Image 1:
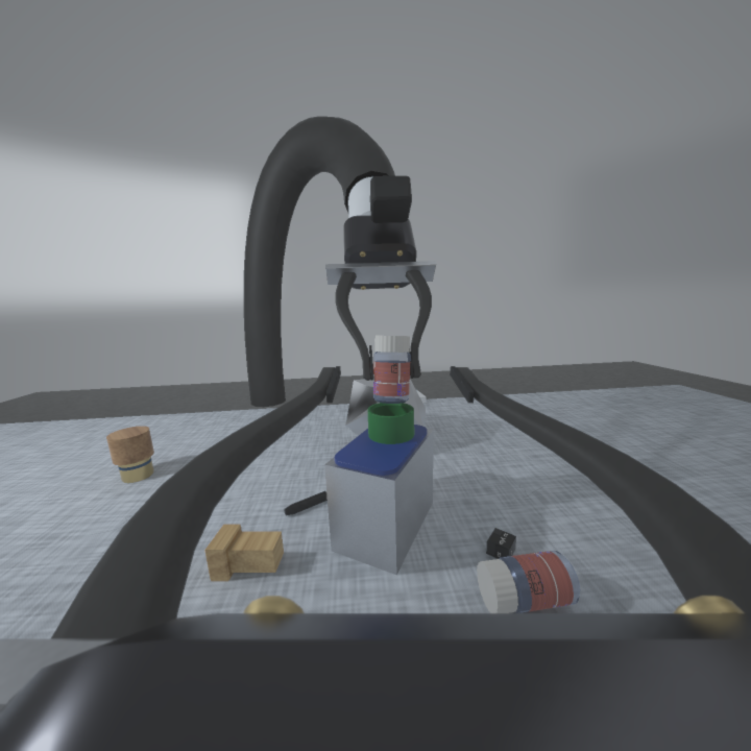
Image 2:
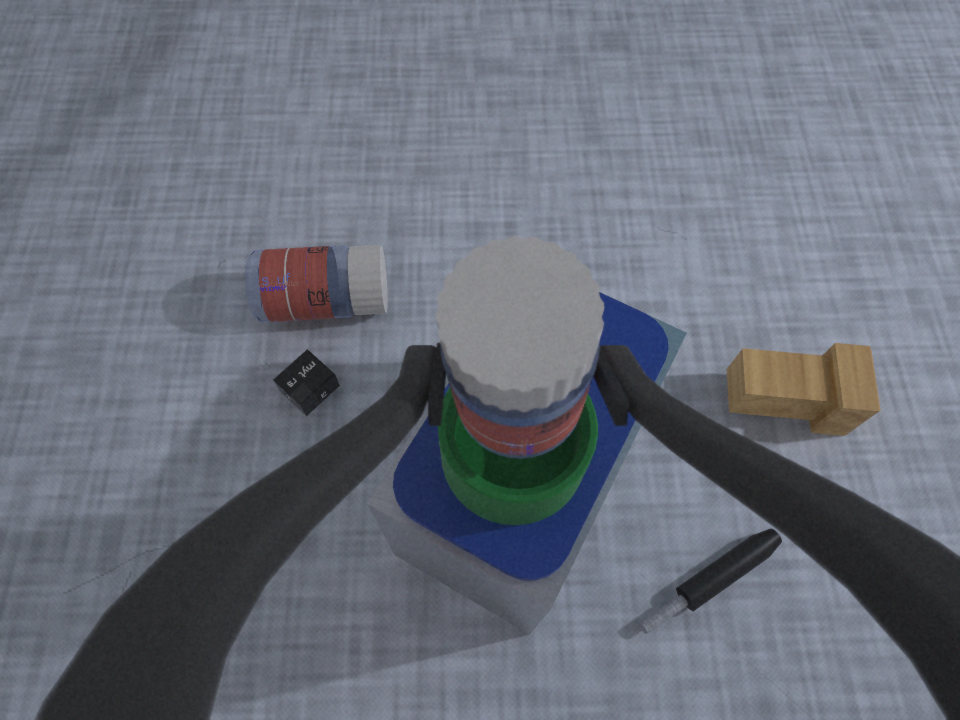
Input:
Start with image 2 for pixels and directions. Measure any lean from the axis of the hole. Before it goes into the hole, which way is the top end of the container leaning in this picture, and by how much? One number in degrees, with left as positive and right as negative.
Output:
2.3°
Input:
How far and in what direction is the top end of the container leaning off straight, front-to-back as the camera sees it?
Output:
7.1° toward the camera
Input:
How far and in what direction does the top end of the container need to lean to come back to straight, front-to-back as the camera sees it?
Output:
7.1° away from the camera
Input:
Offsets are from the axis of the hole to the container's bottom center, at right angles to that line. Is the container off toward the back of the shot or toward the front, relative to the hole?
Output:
Toward the back
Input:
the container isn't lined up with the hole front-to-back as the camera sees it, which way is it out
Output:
back, away from the camera
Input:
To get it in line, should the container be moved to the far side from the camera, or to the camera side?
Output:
To the camera side, 3.1 mm.
